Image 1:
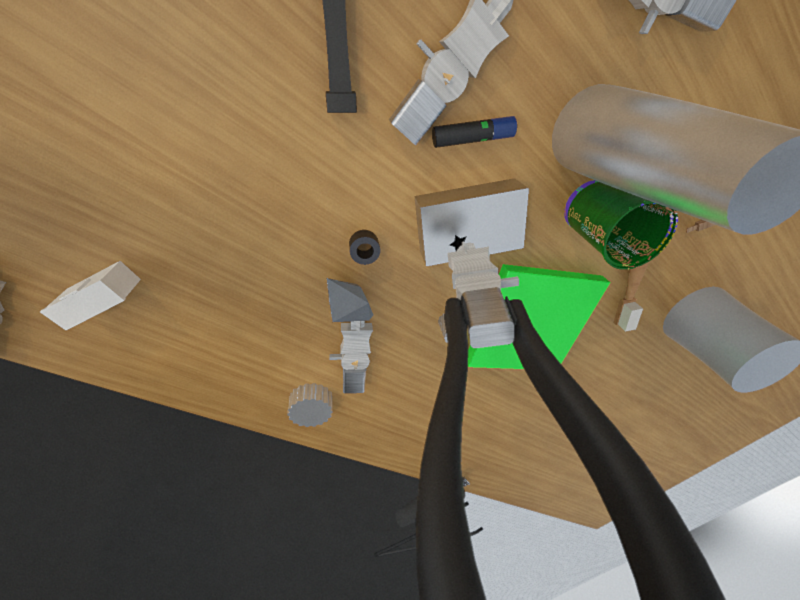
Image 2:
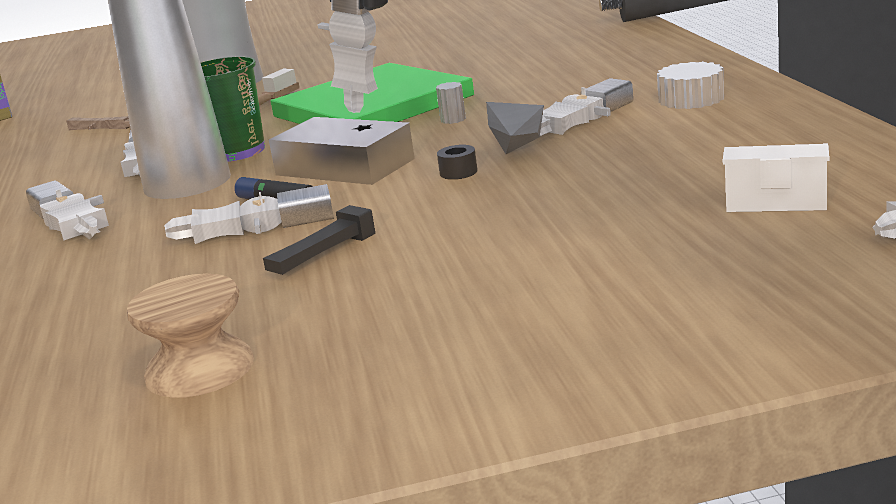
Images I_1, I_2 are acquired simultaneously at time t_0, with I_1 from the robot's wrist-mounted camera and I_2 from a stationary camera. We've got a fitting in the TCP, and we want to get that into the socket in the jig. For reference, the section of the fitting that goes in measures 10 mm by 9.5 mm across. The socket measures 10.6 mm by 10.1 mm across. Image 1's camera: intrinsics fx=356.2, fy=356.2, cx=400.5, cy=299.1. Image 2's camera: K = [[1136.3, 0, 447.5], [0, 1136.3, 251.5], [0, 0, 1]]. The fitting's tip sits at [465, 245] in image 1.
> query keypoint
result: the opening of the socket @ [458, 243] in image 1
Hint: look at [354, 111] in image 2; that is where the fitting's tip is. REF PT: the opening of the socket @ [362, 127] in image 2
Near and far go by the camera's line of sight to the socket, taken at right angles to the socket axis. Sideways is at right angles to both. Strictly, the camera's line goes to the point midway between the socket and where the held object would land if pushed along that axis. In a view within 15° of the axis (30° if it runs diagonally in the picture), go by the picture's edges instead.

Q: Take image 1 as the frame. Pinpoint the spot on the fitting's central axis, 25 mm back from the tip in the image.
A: [472, 269]
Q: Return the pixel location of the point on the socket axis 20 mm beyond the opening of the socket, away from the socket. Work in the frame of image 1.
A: [469, 259]
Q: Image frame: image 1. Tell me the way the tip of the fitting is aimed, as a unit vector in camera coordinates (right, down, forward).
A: [0.00, -0.60, 0.80]
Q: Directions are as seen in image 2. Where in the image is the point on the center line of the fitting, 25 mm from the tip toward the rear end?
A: [353, 63]
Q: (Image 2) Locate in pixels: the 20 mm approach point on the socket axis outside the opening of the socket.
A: [356, 89]
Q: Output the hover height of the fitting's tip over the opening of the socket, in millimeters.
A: 9.5
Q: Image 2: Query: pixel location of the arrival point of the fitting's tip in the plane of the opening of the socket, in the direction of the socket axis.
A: [357, 129]
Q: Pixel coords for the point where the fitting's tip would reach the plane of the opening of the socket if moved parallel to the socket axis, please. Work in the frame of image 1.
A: [460, 238]
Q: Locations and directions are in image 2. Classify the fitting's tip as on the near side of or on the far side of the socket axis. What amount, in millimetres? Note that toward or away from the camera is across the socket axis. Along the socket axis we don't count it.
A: 1.6 mm to the near side
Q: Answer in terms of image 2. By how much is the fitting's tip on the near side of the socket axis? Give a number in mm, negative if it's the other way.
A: +1.6
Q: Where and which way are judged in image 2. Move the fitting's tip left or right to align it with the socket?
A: Right
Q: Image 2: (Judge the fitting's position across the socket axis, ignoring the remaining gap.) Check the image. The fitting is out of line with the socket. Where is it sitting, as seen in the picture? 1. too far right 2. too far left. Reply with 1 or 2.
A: 2
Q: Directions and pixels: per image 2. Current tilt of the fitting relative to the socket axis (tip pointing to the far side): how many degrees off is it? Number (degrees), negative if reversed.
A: +5
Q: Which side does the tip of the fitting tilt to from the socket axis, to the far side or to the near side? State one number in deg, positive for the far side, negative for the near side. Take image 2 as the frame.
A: +5
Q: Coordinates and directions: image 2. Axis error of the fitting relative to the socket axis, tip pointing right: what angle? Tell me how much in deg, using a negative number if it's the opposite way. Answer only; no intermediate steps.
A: -7
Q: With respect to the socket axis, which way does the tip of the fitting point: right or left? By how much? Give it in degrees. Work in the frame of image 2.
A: 7 degrees left
